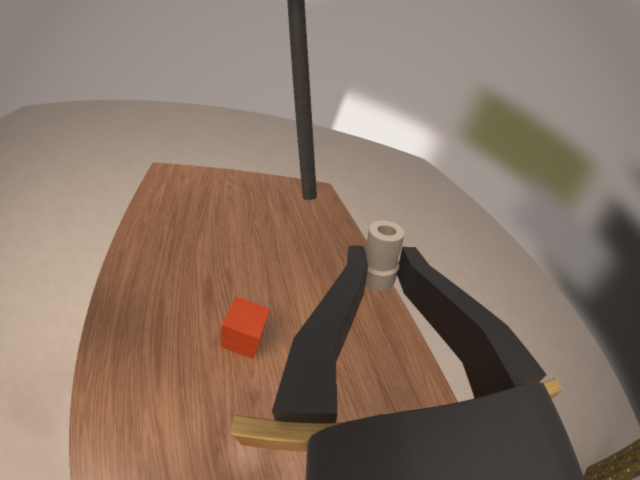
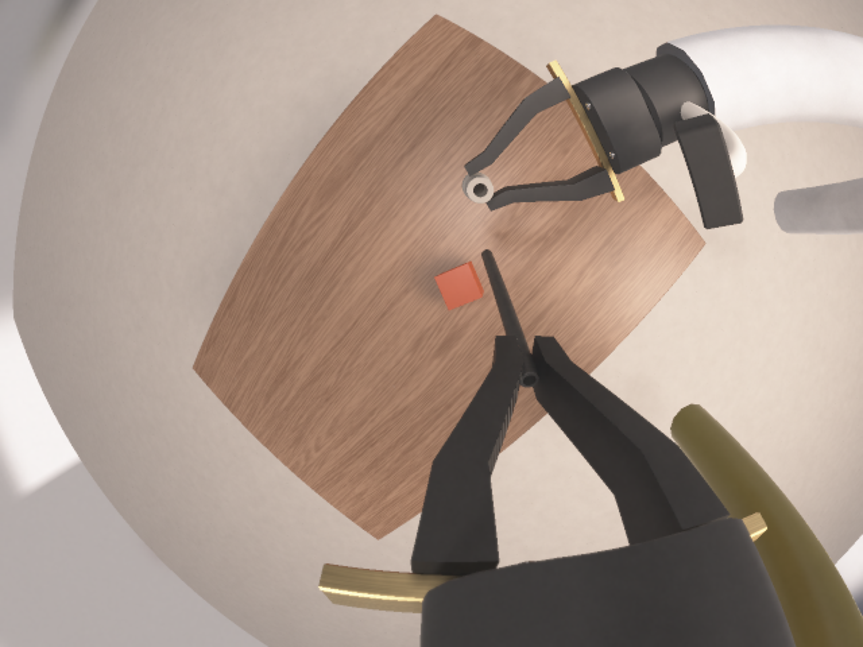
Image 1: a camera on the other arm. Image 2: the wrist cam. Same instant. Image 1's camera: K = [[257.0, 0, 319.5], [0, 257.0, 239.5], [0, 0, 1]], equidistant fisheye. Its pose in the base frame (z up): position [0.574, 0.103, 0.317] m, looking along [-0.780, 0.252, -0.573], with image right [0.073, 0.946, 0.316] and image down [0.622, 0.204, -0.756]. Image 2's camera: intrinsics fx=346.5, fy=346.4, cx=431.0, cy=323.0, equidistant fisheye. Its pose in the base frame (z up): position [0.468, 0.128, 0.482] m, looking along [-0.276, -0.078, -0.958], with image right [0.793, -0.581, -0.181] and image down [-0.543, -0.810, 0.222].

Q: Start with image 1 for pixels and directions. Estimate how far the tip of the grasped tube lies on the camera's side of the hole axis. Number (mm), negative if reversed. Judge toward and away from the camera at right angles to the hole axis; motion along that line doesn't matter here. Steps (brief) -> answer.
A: Tip at (309, 197), hole at (386, 229)
Gap along the axis ≈ 7.1 mm
Pushed straight in, it lands at (309, 209)
Its miss has a component of 13.5 px farther from the camera
Scale that way ≈ 1.05 px/mm
Offset = 13.5 / 1.05 = 12.9 mm
So: -12.9
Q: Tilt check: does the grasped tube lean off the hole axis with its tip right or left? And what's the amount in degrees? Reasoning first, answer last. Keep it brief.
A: Tip at (309, 197)
50 mm back along its center line: (302, 95)
If it were straight, that would be at (310, 95)
The difference has a component of 8.0 px left
At about 2.29 px/mm, that's 8.0 / 2.29 = 3.5 mm
Its rear end leans asin(3.5 / 50) = 4° that way, so its tip points right
So: Right, 4°
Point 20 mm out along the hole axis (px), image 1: (393, 191)
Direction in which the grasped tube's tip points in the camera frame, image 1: [0.05, 0.82, 0.57]
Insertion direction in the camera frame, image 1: [-0.02, 0.81, 0.59]
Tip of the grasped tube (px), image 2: (486, 254)
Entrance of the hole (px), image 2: (480, 190)
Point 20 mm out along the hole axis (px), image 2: (483, 194)
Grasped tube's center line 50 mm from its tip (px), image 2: (499, 289)
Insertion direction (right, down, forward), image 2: [0.04, -0.48, 0.88]
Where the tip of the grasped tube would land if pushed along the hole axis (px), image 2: (485, 251)
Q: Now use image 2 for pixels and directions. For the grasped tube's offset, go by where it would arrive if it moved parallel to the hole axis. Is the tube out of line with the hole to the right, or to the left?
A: right
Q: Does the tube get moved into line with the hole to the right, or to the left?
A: left
